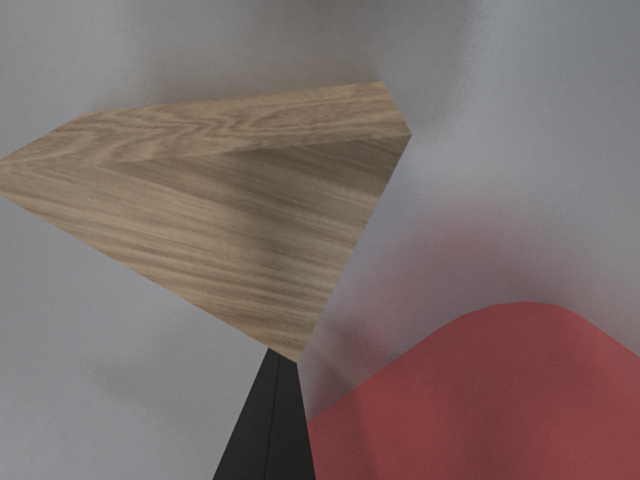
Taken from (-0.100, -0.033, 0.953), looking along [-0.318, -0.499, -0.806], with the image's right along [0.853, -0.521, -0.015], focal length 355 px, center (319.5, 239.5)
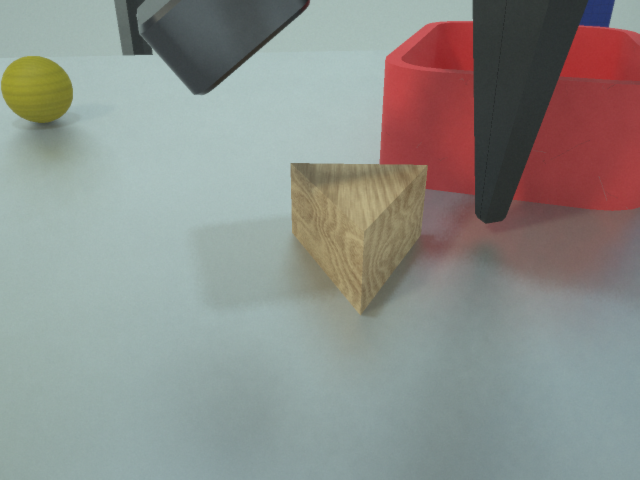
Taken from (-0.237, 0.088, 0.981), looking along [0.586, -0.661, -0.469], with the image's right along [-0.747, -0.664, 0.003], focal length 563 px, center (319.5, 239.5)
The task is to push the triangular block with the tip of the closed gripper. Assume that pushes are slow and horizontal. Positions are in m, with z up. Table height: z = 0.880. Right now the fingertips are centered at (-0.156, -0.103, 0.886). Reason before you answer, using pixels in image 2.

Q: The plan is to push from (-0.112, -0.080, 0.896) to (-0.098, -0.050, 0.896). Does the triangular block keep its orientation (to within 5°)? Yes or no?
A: Center of mass: (358, 220)
Path: (364, 183) to (287, 196)
Looking along the push, its line passes 0.026 m right of the center of mass.
Pushing on the right turns it counterclockwise.
Answer: No
